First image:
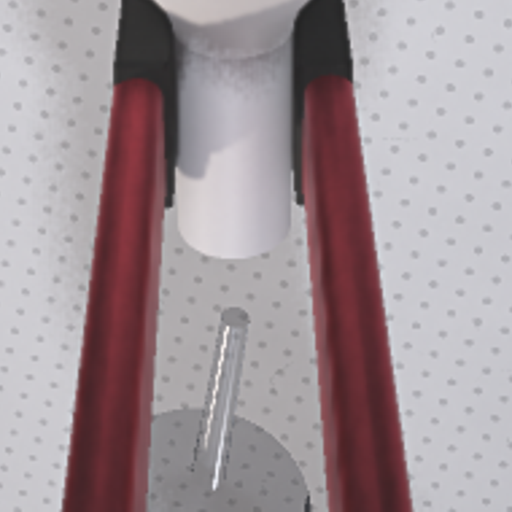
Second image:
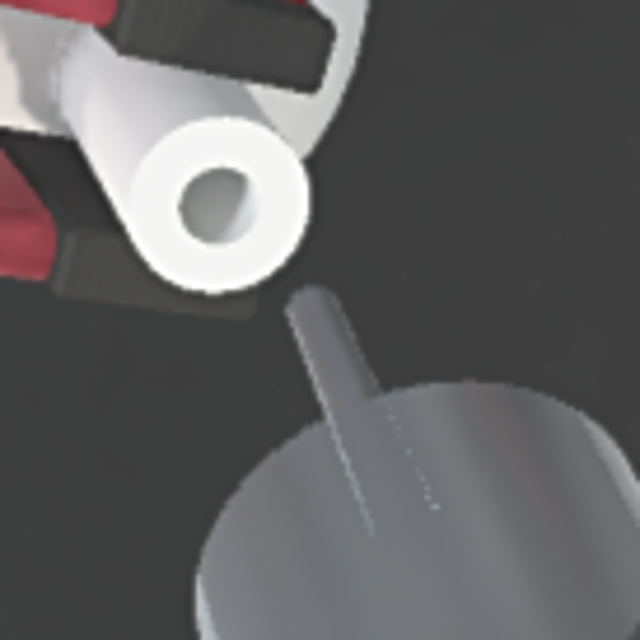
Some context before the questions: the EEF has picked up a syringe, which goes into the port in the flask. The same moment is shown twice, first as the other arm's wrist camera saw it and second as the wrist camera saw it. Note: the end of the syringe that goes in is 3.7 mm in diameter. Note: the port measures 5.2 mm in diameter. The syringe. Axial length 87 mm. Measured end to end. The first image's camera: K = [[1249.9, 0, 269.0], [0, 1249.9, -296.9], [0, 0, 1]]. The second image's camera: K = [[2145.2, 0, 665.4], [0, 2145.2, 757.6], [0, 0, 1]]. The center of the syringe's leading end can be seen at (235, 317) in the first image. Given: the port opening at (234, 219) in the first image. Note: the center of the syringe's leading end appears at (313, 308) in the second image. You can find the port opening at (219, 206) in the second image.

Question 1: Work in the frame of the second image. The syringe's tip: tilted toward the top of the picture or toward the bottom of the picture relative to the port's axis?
Up
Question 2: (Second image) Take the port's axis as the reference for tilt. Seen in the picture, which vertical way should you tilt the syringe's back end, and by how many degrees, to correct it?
Up, 8°
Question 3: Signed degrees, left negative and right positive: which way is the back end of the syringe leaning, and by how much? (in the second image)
-3°
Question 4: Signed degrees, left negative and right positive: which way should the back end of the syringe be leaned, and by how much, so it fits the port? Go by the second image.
+3°
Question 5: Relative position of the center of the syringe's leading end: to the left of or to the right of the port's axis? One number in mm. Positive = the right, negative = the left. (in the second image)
1.9
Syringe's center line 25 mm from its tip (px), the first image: (202, 506)
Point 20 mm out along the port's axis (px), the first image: (236, 384)
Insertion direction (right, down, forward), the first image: [0.00, -0.96, -0.26]
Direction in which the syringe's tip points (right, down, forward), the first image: [0.15, -0.95, -0.26]
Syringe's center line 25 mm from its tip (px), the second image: (432, 589)
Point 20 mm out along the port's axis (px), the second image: (313, 353)
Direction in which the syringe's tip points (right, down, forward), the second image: [-0.35, -0.70, 0.62]
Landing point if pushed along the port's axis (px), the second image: (250, 213)
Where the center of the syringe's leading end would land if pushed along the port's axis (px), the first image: (234, 206)
